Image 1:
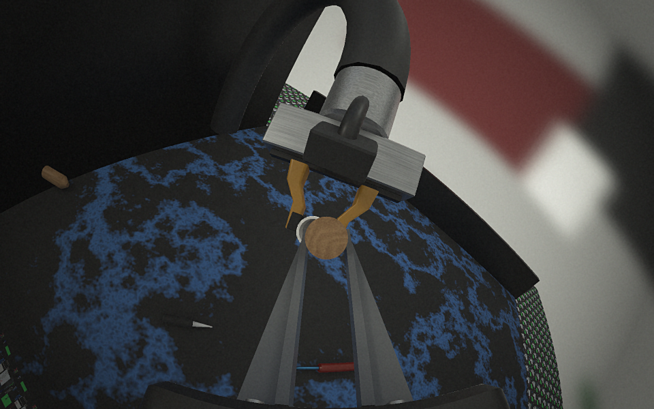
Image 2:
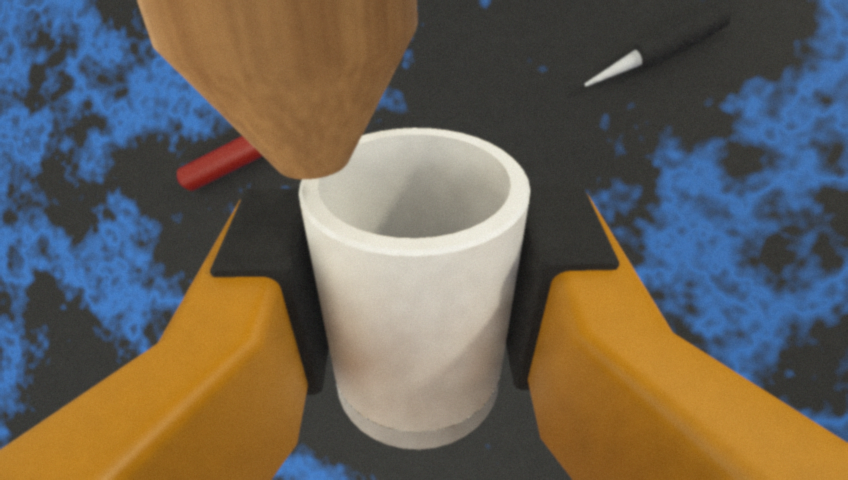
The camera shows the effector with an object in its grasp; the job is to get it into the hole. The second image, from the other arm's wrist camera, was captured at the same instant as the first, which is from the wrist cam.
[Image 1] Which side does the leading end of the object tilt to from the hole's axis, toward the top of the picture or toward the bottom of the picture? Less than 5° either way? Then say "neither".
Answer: neither
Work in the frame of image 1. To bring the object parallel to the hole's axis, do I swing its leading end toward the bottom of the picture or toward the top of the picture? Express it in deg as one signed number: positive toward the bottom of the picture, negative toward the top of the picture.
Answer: 1
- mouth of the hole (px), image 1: [312, 232]
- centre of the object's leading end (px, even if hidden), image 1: [326, 232]
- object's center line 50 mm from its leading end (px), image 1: [326, 236]
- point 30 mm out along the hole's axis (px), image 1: [310, 234]
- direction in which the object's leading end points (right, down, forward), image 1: [0.00, 0.07, 1.00]
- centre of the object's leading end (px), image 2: [312, 160]
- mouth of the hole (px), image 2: [414, 178]
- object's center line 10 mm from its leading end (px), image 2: [296, 62]
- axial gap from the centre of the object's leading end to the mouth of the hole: 5.1 mm
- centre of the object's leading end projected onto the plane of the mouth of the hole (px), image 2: [319, 201]
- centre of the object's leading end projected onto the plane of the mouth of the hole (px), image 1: [326, 232]
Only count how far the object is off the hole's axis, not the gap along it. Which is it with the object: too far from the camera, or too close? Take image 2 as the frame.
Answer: Too close to the camera, 3.2 mm.
